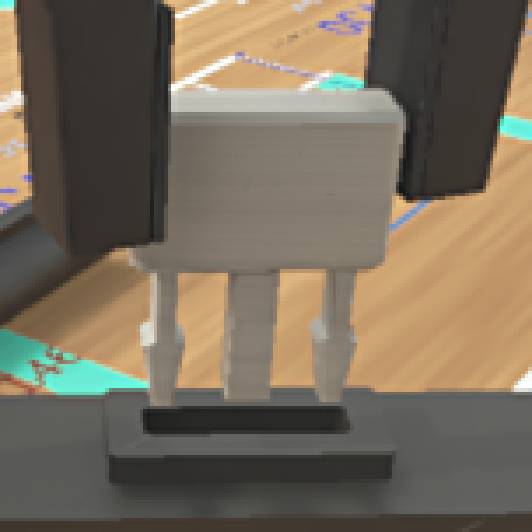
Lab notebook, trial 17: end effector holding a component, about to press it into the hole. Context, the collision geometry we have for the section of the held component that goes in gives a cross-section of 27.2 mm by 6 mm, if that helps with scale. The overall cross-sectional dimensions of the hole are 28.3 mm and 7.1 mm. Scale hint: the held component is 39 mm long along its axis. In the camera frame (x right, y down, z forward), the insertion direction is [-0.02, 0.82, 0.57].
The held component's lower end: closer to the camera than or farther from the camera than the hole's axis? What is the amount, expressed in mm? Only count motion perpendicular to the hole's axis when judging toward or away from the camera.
6.1 mm closer
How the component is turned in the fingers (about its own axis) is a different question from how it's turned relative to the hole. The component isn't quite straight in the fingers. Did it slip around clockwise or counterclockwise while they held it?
It slipped around clockwise, 18 degrees.
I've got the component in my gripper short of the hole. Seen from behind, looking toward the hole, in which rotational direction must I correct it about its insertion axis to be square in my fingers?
Counter-clockwise
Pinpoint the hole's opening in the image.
(246, 420)
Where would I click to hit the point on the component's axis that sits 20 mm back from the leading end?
(255, 251)
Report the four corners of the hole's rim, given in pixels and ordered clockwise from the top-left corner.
(140, 407), (344, 405), (353, 433), (144, 435)
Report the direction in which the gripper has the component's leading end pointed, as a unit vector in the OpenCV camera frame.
[-0.02, 0.82, 0.57]
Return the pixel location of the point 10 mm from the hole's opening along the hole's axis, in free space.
(251, 356)
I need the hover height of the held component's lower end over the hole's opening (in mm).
8.1
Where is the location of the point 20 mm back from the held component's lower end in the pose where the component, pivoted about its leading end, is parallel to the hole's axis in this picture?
(255, 251)
